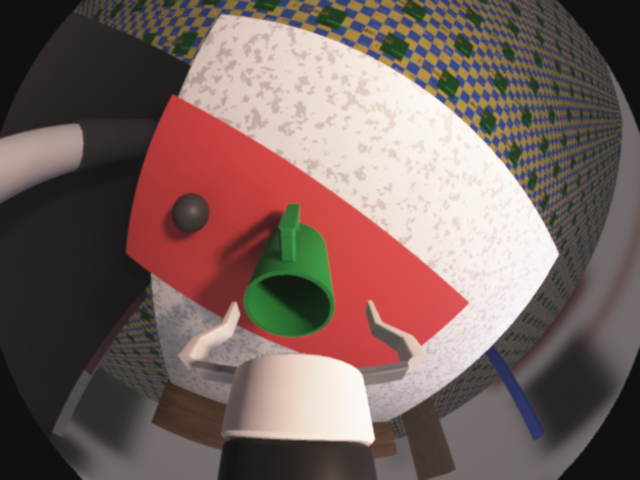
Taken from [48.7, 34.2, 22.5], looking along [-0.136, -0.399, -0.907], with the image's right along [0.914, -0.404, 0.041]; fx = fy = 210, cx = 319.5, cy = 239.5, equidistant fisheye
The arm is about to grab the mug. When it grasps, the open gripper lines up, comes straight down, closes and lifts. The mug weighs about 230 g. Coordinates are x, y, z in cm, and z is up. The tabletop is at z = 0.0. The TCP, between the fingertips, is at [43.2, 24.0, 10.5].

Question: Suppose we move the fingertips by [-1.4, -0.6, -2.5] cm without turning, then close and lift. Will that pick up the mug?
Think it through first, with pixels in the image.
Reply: Open fingertips: [238, 299] and [347, 298]
Their height above the table: 8.0 cm
Way in: clear.
The fingers overlap it by 2.0 cm from their tips.
Width at the pads: 7.3 cm
Once gripped, the pads press on it head-on.
Weight: about 230 g
Center of mass: [292, 266], 1.5 cm horizontally from the middle of where it's gripped
The pads can hold that.
Answer: Yes.

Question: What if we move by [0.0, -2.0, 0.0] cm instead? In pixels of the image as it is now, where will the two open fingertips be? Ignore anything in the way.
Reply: [252, 324] and [372, 322]

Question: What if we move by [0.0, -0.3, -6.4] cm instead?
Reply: [256, 269] and [353, 267]

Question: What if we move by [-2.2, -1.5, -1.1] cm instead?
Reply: [232, 317] and [344, 318]

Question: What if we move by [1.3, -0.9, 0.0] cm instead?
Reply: [256, 312] and [383, 308]
